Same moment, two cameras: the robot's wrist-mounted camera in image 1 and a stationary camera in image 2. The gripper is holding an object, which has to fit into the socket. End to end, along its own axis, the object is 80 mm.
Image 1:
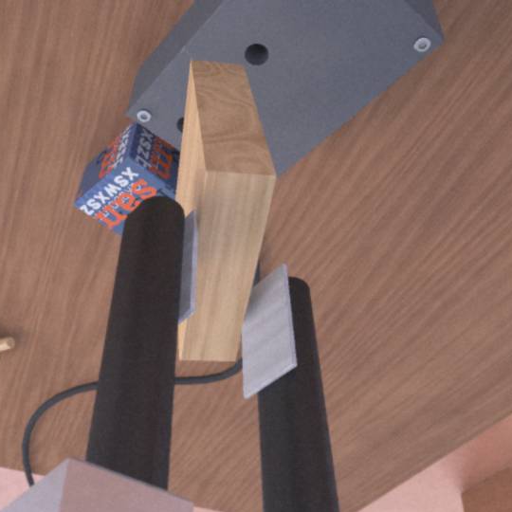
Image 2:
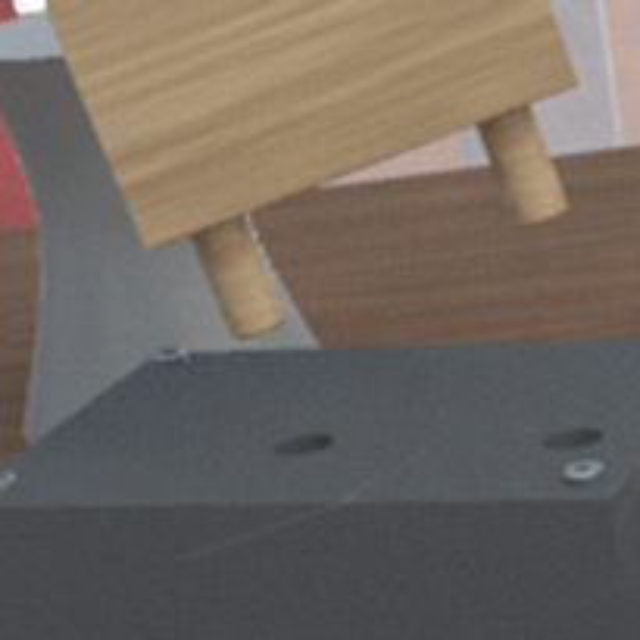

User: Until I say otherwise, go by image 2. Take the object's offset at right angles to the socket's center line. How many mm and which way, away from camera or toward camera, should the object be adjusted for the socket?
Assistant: 5.0 mm away from the camera.
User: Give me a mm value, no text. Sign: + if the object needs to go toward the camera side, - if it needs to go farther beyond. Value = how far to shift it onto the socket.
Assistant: -5.0
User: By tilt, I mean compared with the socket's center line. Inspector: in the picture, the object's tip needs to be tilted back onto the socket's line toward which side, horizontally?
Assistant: Left
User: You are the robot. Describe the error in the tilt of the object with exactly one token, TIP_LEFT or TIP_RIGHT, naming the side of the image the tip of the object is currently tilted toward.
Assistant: TIP_RIGHT
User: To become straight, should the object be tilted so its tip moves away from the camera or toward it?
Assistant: It should be tilted so its tip moves away from the camera.
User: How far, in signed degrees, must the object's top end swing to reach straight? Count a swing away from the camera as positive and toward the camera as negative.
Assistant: -6°
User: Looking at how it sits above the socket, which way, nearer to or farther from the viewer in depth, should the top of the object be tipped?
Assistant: Toward the viewer
